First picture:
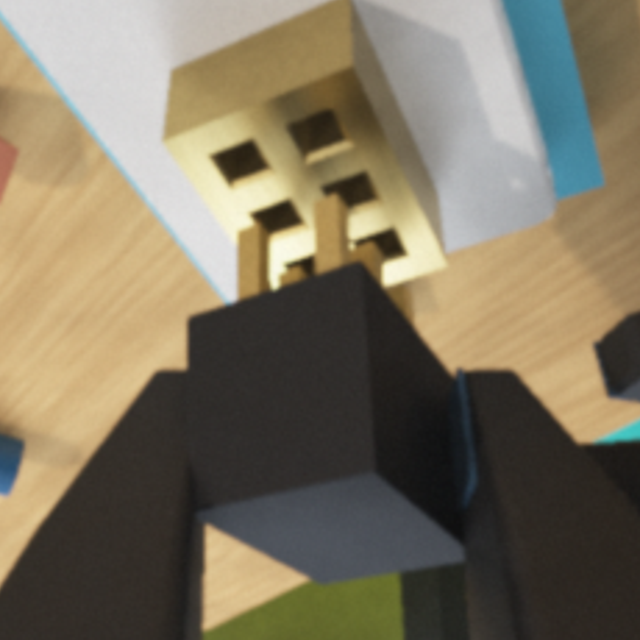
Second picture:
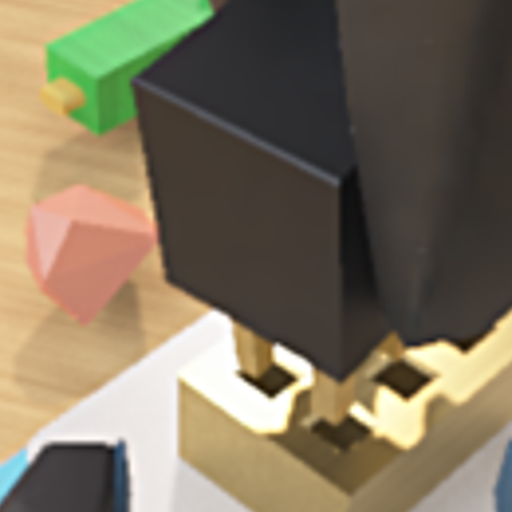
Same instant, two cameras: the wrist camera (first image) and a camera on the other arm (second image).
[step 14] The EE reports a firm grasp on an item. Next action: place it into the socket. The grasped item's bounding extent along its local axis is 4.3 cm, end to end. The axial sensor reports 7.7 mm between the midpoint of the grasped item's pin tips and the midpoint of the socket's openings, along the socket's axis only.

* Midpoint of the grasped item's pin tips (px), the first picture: (329, 263)
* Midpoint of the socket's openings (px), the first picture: (314, 208)
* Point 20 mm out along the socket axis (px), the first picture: (316, 311)
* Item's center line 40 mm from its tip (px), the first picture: (342, 517)
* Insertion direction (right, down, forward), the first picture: [0.01, -0.85, 0.53]
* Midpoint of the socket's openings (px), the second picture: (366, 350)
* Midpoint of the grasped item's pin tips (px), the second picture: (354, 324)
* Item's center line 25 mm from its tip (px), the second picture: (354, 165)
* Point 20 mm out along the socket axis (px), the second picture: (386, 227)
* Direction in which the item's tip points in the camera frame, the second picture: [0.08, 0.54, 0.84]
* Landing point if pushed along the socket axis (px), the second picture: (348, 368)
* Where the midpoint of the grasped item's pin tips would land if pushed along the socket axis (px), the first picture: (328, 226)

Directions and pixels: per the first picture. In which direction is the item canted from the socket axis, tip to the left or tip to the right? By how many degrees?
Left, 1°

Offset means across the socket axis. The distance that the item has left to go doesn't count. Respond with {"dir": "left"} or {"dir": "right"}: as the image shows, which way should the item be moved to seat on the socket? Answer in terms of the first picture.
{"dir": "left"}

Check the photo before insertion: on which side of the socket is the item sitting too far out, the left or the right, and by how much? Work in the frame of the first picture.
The right, 2 mm

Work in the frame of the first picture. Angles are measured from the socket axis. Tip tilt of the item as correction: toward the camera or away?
As correction, the tip should be tilted 8° away from the camera.

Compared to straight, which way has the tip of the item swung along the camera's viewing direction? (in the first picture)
Toward the camera

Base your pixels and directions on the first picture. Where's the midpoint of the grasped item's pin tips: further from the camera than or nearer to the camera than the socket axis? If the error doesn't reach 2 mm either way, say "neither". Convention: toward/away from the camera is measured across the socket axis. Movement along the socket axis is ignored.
Further

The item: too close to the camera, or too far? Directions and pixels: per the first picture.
Too far

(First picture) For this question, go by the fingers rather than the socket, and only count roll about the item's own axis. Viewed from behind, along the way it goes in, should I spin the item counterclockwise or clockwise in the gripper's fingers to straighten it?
clockwise

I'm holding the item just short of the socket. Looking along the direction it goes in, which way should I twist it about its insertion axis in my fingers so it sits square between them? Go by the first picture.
Clockwise

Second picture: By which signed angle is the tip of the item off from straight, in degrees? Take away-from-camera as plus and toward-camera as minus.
+6°

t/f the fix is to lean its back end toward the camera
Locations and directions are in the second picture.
false

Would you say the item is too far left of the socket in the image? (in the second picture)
Yes

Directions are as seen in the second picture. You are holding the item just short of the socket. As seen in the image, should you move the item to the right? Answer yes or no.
Yes
